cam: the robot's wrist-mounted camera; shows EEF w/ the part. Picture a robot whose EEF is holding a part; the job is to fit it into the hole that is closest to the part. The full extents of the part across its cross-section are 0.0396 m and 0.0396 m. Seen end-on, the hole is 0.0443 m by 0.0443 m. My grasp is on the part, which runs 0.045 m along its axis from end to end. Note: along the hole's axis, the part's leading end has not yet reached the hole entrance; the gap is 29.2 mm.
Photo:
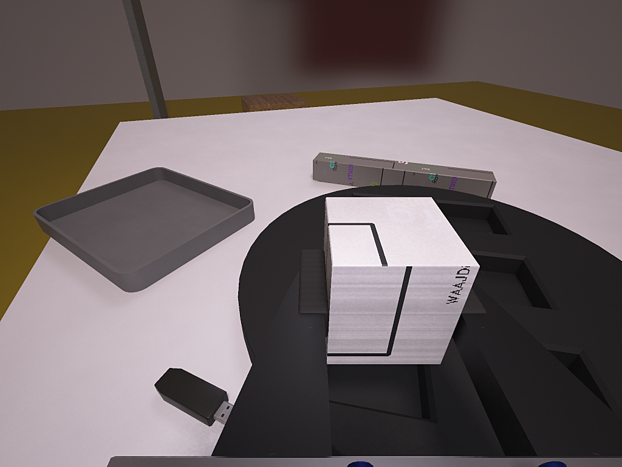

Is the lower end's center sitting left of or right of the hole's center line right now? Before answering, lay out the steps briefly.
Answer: Lower end at (373, 320), hole at (375, 358)
Gap along the axis ≈ 29.2 mm
Pushed straight in, it lands at (366, 363)
Its miss has a component of 8.5 px left
Scale that way ≈ 2.27 px/mm
Offset = 8.5 / 2.27 = 3.7 mm
Final answer: Left

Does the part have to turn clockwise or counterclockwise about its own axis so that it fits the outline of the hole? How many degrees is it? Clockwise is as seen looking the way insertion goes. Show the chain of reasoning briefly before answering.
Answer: Across its lower end, its midline runs from (324, 320) to (423, 320)
Matched to the hole, that would run from (324, 312) to (425, 327)
So it's rolled about 11° counterclockwise
Final answer: 11 degrees clockwise

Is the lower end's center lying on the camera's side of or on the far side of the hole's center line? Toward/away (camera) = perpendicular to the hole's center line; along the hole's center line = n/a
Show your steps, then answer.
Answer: Lower end at (373, 320), hole at (375, 358)
Gap along the axis ≈ 29.2 mm
Pushed straight in, it lands at (366, 363)
Its miss has a component of 7.3 px towards the camera
Scale that way ≈ 1.88 px/mm
Offset = 7.3 / 1.88 = 3.9 mm
Final answer: Camera's side
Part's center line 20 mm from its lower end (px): (380, 283)
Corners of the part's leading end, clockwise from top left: (322, 285), (409, 285), (440, 364), (326, 364)
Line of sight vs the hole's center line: 36 degrees
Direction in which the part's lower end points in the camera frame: [0.00, 0.82, 0.57]
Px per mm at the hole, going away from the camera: 1.9
